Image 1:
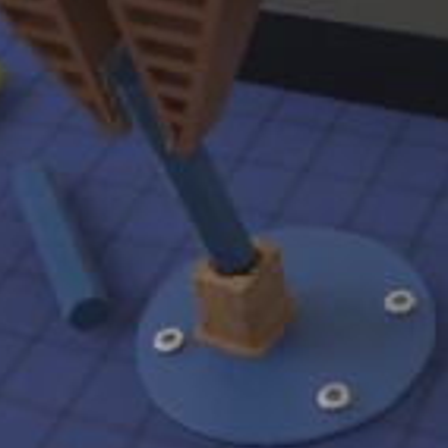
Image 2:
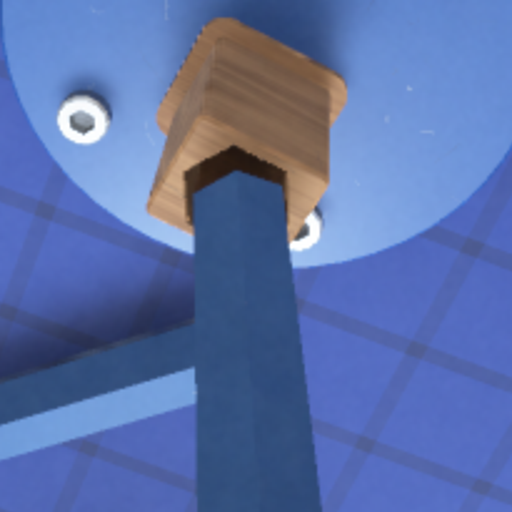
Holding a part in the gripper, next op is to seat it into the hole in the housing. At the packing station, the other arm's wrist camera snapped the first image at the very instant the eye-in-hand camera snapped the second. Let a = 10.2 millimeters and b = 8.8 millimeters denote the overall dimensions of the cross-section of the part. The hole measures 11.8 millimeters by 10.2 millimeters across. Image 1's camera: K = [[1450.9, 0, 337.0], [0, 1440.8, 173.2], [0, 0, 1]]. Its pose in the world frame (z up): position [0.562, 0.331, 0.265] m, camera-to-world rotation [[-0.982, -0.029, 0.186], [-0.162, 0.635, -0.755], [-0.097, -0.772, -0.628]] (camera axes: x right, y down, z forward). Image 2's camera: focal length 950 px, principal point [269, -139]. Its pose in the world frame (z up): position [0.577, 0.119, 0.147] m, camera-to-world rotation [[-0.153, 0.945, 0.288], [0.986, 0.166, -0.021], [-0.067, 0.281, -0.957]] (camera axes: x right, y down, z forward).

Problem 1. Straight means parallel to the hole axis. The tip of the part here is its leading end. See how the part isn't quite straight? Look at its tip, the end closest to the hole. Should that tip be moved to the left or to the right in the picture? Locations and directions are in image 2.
Right

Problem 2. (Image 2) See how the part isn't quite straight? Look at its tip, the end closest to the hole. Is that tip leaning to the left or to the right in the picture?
Left

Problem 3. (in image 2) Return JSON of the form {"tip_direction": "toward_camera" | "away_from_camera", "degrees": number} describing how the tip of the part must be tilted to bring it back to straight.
{"tip_direction": "away_from_camera", "degrees": 8}

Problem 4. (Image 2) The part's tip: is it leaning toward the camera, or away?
toward
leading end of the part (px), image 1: [232, 256]
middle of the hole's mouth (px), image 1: [235, 258]
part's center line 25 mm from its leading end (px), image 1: [192, 178]
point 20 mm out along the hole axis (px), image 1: [220, 185]
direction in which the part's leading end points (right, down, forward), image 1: [0.26, 0.65, 0.71]
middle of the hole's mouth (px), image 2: [236, 197]
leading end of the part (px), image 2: [239, 207]
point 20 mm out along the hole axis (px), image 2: [211, 350]
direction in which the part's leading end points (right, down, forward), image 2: [-0.08, -0.44, 0.90]
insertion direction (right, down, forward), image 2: [0.07, -0.28, 0.96]
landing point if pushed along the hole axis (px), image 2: [240, 199]
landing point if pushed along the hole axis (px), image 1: [233, 260]

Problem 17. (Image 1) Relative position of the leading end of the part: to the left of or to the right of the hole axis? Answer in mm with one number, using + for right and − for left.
-0.3
